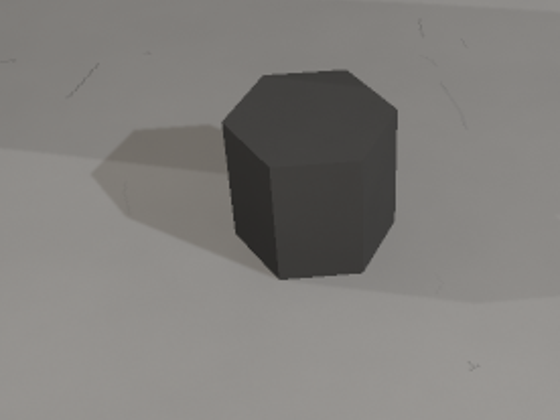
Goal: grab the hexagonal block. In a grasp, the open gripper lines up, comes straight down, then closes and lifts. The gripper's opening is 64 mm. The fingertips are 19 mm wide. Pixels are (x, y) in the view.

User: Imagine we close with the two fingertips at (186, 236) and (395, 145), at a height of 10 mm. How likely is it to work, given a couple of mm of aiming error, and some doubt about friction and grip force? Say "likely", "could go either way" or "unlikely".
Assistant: likely
